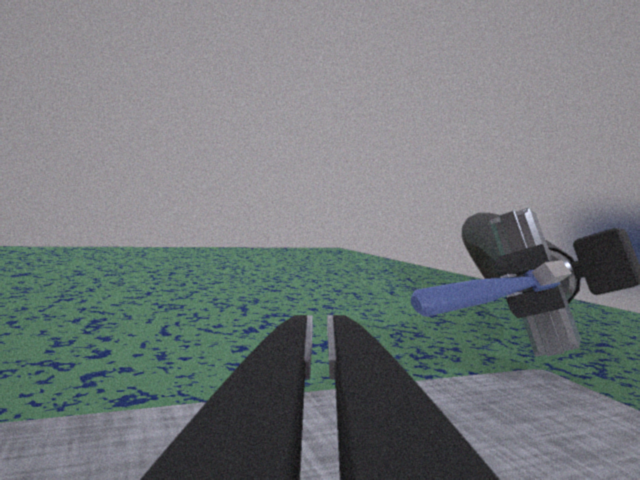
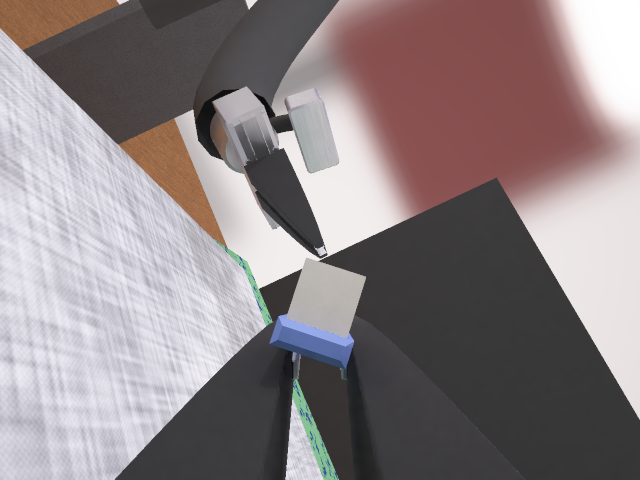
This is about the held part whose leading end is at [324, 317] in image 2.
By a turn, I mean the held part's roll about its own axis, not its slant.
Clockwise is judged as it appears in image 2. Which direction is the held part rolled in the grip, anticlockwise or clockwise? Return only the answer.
clockwise

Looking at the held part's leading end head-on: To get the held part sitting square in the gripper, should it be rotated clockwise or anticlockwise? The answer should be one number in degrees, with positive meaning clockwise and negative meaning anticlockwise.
18.0

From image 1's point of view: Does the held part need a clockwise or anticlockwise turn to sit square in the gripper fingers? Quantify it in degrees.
clockwise, 18.0 deg
